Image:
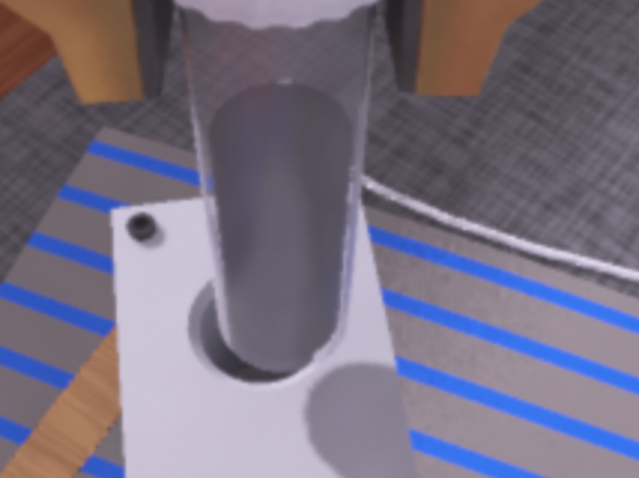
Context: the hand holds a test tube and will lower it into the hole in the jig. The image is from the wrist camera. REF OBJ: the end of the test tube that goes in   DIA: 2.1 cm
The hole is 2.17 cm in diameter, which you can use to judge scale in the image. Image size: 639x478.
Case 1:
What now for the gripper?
Shift the test tube 4 mm to the left and 5 mm further from the camera. Then guide it straight in.
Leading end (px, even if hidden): (283, 317)
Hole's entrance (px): (260, 323)
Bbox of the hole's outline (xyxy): [198, 270, 323, 378]
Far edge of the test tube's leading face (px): (281, 268)
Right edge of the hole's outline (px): (323, 320)
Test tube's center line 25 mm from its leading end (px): (282, 227)
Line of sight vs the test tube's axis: 30°
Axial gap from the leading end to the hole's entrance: 10 mm
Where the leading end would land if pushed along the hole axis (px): (284, 347)
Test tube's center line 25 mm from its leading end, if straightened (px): (282, 227)
